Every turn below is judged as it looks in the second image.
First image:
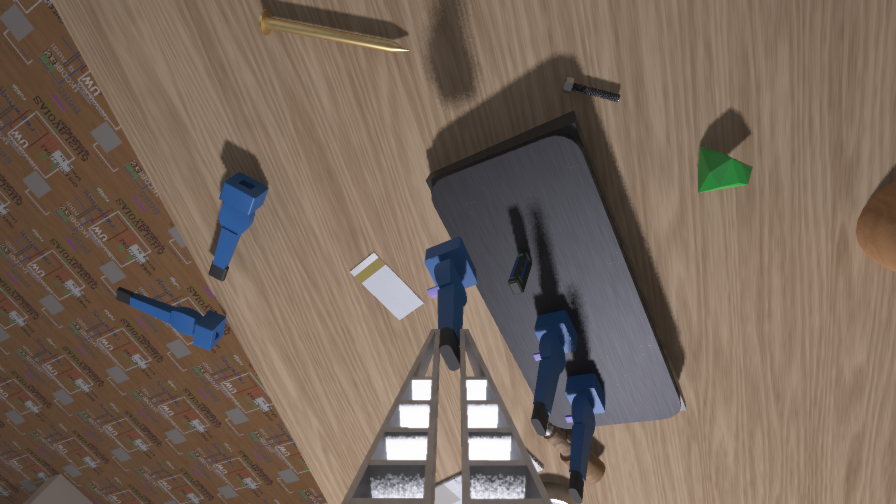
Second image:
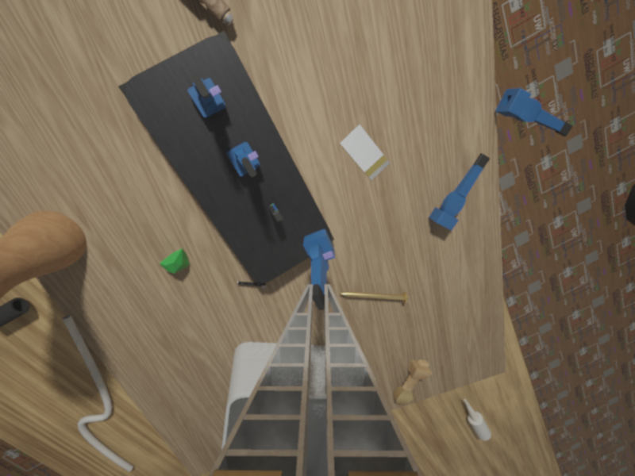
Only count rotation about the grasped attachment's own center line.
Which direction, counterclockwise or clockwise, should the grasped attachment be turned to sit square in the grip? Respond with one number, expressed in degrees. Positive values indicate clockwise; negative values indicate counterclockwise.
23
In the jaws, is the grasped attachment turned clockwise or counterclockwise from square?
counterclockwise
